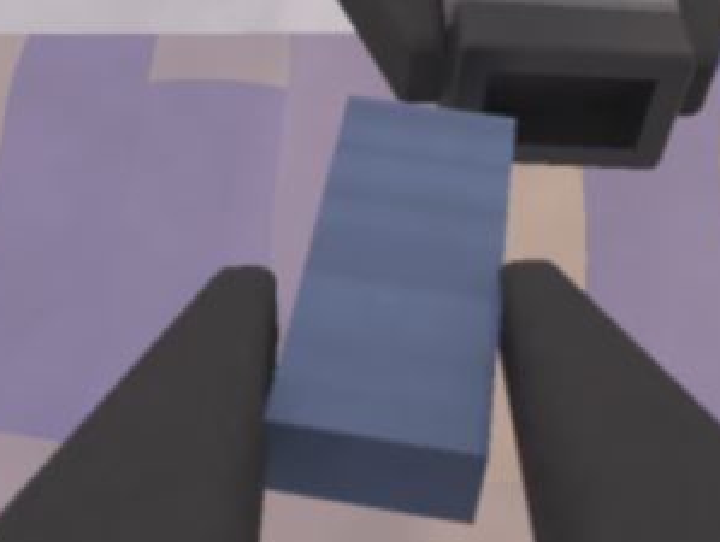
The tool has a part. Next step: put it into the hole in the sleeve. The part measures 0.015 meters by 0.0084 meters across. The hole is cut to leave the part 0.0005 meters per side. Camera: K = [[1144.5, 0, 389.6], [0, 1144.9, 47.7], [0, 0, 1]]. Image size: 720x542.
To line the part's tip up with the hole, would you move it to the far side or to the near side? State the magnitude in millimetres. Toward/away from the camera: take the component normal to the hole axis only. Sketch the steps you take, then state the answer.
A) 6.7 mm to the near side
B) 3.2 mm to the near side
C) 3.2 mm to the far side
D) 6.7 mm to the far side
Tip at [427, 141], hole at [564, 111]
Gap along the axis ≈ 4.5 mm
Pushed straight in, it lands at [424, 107]
Its miss has a component of 23.8 px to the near side
Scale that way ≈ 7.55 px/mm
Offset = 23.8 / 7.55 = 3.2 mm
Answer: C
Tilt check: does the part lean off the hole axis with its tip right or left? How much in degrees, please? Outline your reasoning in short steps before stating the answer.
Tip at [427, 141]
30 mm back along its center line: [380, 423]
If it were straight, that would be at [450, 442]
The difference has a component of 64.3 px left
At about 14.01 px/mm, that's 64.3 / 14.01 = 4.6 mm
Its tail end leans asin(4.6 / 30) = 9° that way, so its tip points right
Answer: 9° right
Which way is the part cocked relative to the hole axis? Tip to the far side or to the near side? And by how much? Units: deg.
5° to the far side
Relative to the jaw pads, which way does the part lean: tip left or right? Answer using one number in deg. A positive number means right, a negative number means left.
10
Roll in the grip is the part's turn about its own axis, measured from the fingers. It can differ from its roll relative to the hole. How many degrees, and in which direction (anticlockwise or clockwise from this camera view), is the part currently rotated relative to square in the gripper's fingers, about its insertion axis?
4°, clockwise
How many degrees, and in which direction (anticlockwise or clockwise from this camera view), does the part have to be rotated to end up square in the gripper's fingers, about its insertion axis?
4°, anticlockwise
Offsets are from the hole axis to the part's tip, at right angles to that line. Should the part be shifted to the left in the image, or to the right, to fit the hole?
It should be shifted to the right.
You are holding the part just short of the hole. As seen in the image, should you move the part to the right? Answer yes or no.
Yes
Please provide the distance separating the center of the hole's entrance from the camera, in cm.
11.0 cm
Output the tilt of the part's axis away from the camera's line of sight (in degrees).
42
